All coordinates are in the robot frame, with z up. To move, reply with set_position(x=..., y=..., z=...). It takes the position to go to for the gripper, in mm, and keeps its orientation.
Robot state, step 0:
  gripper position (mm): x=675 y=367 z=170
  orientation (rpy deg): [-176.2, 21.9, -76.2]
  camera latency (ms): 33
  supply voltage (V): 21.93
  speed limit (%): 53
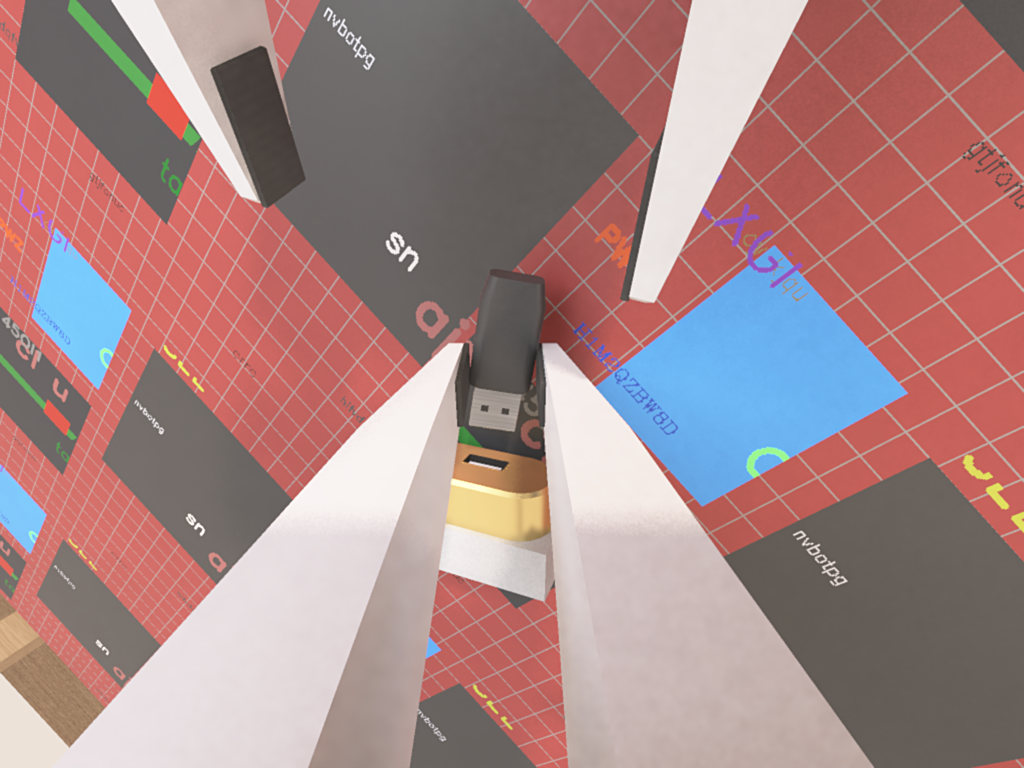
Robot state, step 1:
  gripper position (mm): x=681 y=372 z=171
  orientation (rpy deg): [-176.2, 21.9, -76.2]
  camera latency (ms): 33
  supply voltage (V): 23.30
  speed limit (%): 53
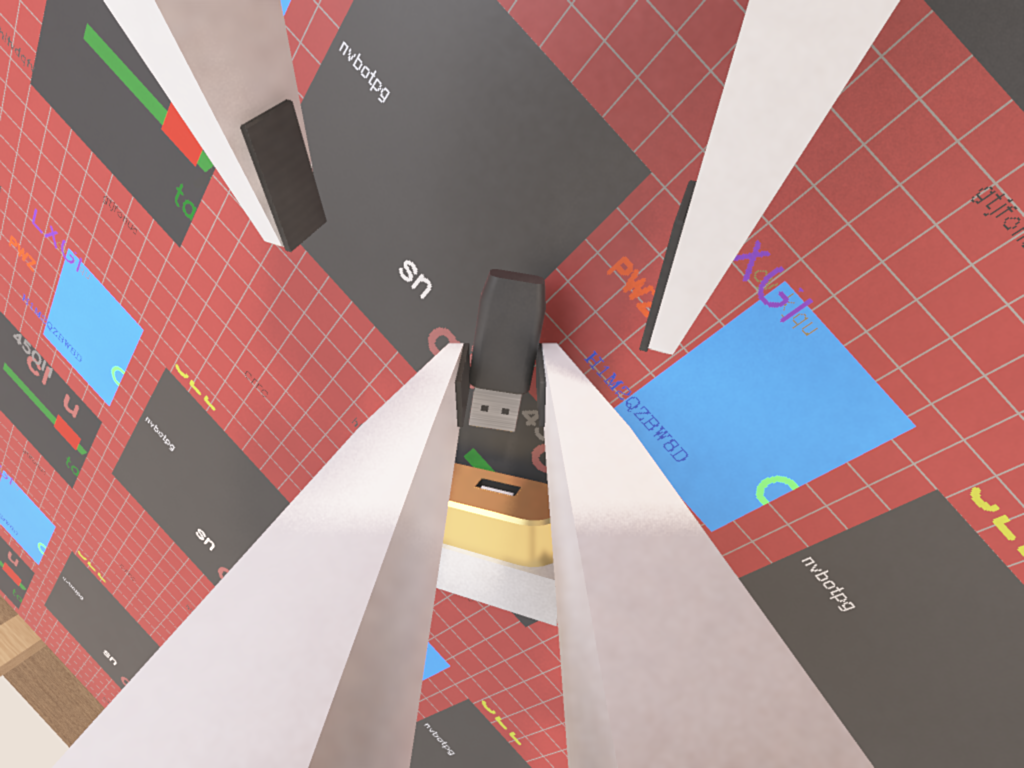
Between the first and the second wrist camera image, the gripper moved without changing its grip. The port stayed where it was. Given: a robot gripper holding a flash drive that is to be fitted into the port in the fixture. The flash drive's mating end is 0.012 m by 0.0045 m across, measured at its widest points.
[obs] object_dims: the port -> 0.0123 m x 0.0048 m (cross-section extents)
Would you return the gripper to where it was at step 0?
set_position(x=675, y=367, z=170)
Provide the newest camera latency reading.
33 ms
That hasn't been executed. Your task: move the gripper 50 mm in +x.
set_position(x=731, y=372, z=171)
